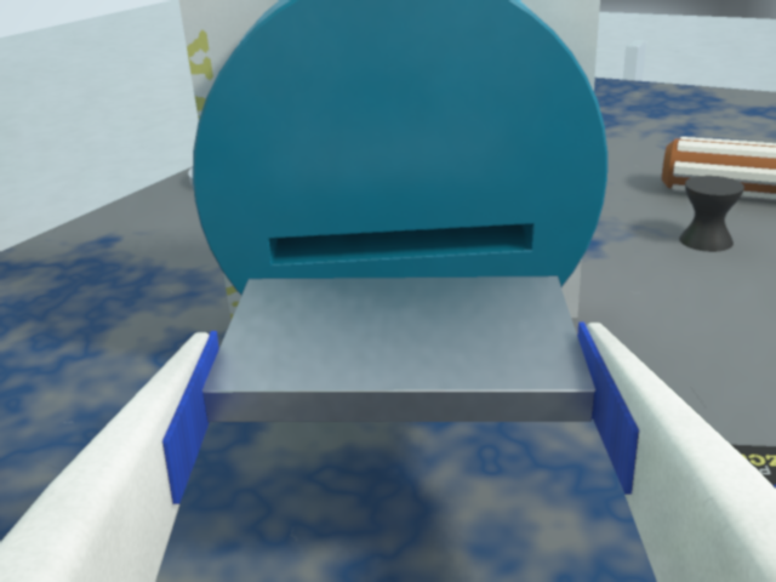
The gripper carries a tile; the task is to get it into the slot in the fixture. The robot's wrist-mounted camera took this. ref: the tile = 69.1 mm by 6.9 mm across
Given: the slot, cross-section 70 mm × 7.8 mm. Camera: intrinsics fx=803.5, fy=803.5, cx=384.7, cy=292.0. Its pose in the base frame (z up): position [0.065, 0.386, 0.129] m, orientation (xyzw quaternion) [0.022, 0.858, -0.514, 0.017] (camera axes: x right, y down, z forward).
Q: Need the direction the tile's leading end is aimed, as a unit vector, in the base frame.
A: [-0.06, -1.00, -0.01]

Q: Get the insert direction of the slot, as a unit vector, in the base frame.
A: [0.00, -1.00, 0.00]

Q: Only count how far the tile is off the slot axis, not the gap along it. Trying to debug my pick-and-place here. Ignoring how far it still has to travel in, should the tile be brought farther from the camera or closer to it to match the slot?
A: Farther

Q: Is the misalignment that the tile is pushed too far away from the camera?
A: No

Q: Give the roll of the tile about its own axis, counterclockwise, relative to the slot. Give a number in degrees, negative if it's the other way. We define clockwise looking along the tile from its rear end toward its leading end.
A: -1.2

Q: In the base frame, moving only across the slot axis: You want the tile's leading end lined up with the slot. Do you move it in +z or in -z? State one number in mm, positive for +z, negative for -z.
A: -4.2
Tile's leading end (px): (402, 291)
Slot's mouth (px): (401, 244)
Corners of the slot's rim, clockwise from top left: (268, 238), (533, 223), (532, 250), (271, 265)
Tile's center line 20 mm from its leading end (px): (399, 336)
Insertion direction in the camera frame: [-0.02, -0.47, 0.88]
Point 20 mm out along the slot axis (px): (404, 278)
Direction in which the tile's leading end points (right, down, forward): [0.04, -0.47, 0.88]
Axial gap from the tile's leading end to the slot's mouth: 34.2 mm
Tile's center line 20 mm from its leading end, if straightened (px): (406, 337)
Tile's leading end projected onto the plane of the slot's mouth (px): (396, 230)
